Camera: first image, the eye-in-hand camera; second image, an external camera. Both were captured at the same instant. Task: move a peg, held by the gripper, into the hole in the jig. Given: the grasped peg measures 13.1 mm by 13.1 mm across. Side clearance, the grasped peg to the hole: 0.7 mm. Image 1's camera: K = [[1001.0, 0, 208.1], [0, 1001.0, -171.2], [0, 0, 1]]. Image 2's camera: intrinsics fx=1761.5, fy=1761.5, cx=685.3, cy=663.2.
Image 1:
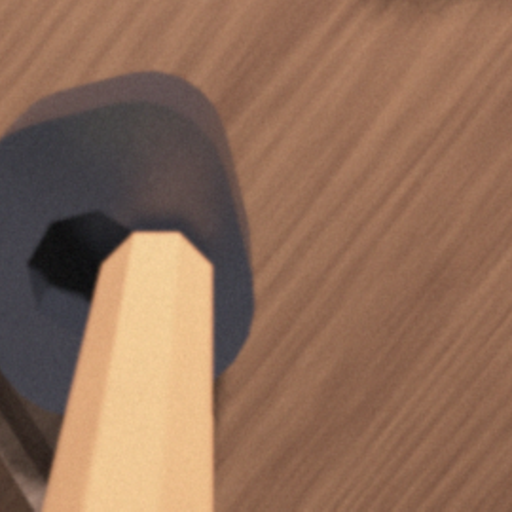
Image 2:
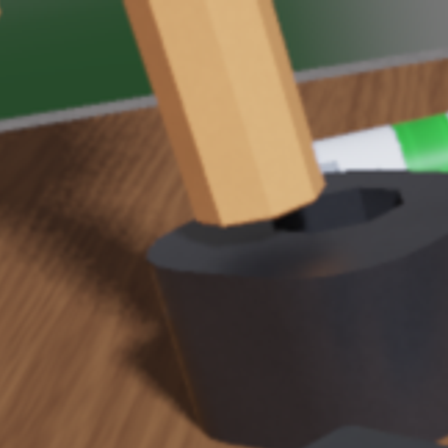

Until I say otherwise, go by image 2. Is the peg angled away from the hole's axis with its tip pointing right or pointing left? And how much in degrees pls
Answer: 2 deg right
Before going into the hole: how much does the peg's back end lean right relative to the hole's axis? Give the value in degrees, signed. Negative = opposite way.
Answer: -2
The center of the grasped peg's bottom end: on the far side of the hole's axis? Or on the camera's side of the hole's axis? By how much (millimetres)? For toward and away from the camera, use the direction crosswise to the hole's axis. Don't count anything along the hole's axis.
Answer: 4.1 mm to the camera's side
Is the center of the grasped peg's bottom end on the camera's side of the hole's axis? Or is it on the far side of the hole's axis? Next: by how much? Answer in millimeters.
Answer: 4.1 mm to the camera's side
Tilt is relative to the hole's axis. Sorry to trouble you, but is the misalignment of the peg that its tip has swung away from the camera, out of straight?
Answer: No
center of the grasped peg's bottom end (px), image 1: [156, 286]
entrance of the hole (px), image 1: [88, 273]
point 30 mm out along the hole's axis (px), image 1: [44, 398]
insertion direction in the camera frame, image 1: [0.02, 0.05, 1.00]
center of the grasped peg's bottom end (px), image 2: [262, 205]
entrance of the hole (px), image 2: [337, 209]
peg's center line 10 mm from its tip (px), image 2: [233, 112]
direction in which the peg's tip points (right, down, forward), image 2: [0.19, 0.85, 0.50]
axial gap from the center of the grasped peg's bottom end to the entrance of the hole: 3.2 mm
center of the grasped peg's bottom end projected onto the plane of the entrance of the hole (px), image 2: [270, 234]
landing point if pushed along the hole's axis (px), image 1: [158, 276]
